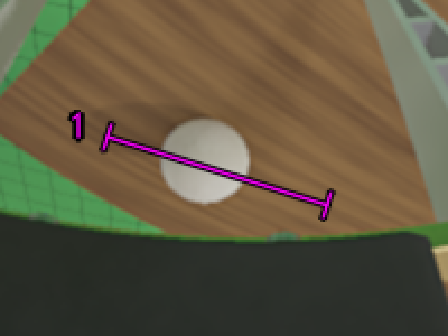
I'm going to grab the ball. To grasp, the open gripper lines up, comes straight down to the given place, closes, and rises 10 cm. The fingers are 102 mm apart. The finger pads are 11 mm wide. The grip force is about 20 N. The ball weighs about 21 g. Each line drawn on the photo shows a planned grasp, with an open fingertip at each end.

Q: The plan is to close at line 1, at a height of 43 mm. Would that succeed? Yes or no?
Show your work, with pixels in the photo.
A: Open fingertips: (107, 136) and (327, 205)
Way in: clear.
Between the pads: nothing. They close 6 mm short of it.
Answer: No
